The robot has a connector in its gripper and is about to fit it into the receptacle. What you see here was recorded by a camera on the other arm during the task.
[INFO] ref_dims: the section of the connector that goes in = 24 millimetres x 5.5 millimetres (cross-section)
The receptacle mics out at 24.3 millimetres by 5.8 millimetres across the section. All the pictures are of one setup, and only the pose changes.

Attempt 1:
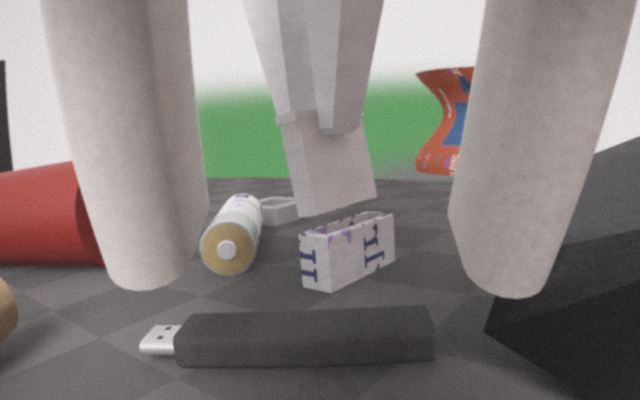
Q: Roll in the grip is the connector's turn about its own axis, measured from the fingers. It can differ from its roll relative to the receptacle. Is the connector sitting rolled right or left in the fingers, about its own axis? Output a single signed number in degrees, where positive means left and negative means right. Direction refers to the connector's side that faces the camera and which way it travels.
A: 0.0
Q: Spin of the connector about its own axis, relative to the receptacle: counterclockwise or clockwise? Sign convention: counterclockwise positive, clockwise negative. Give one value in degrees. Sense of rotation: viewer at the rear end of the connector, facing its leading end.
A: +0.7
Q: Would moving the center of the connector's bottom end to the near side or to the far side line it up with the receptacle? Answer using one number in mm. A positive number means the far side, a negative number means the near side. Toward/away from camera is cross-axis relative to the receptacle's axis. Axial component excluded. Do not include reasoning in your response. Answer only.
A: -1.1

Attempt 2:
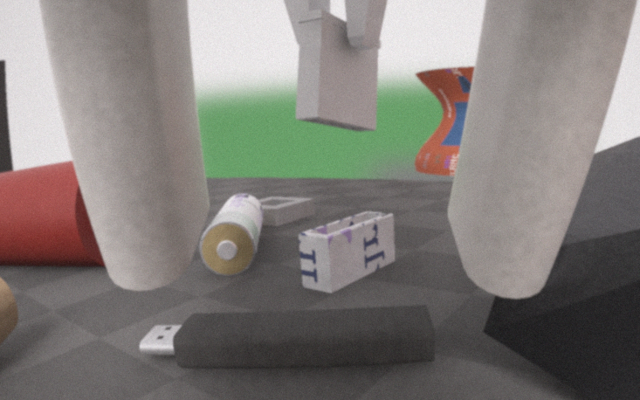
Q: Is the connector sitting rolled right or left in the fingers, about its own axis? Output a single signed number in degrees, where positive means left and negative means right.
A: +10.9
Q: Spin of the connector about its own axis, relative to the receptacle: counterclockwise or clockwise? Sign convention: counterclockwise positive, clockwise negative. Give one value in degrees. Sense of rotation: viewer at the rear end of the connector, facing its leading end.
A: +4.2
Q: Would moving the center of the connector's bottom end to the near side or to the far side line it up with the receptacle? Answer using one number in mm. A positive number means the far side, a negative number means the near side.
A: +2.9

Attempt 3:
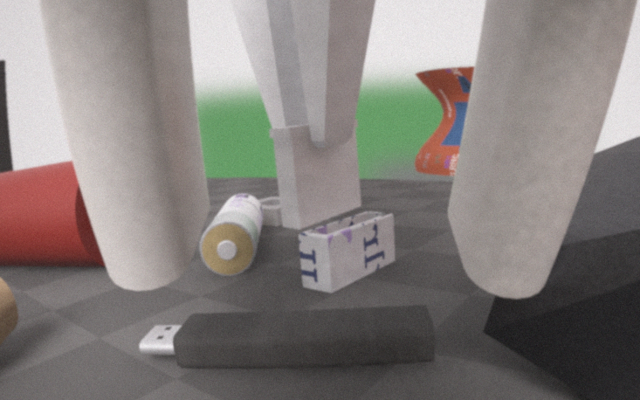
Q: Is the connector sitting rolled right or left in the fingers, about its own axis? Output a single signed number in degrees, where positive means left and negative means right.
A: 0.0
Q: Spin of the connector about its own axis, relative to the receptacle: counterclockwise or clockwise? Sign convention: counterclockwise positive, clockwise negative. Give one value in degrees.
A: 0.0
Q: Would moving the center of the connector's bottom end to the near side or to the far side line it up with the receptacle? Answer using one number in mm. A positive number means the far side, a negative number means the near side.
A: -5.4
